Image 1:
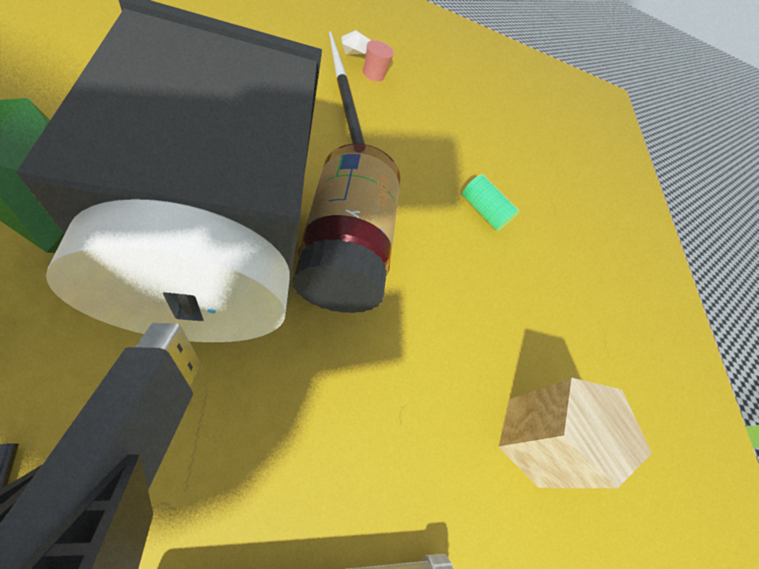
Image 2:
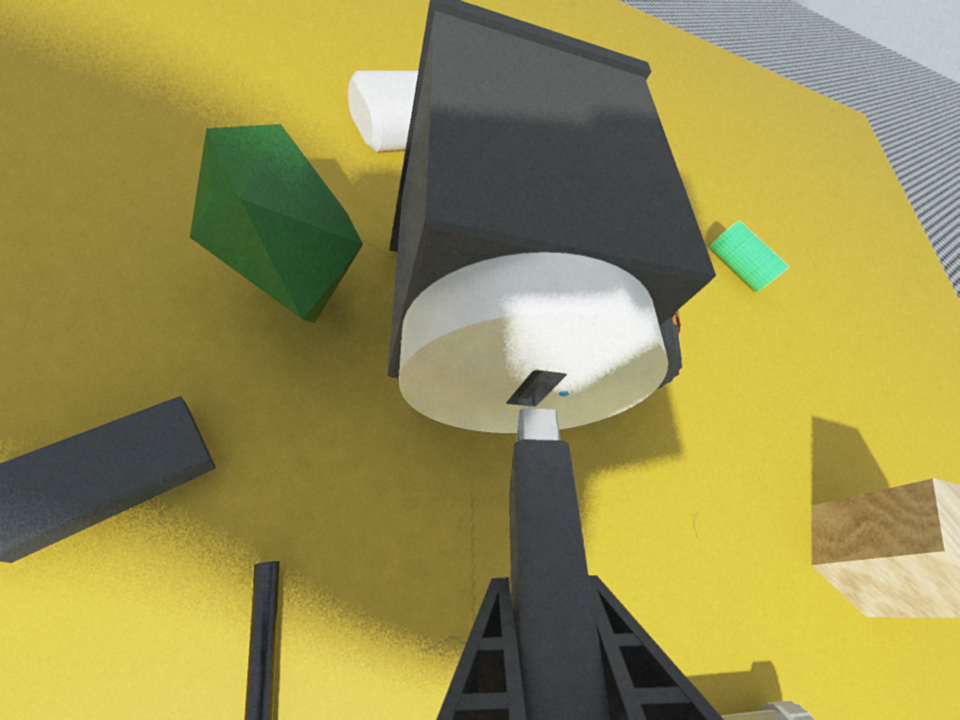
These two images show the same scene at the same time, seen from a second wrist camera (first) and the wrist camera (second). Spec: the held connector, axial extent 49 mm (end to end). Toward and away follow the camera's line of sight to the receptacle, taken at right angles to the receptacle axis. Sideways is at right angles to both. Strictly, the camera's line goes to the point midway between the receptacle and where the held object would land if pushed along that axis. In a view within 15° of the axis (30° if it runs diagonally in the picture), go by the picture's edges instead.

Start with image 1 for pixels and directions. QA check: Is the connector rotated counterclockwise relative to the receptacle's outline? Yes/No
Yes
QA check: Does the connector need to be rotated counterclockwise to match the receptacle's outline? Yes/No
No
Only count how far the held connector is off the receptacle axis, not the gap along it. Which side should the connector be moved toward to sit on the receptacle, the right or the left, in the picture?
left
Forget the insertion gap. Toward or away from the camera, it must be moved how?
Toward the camera
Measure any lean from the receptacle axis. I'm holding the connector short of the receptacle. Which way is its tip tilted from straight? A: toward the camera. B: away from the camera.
B
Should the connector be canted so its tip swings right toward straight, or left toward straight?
Left
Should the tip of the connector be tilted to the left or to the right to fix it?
The tip should be tilted to the left.
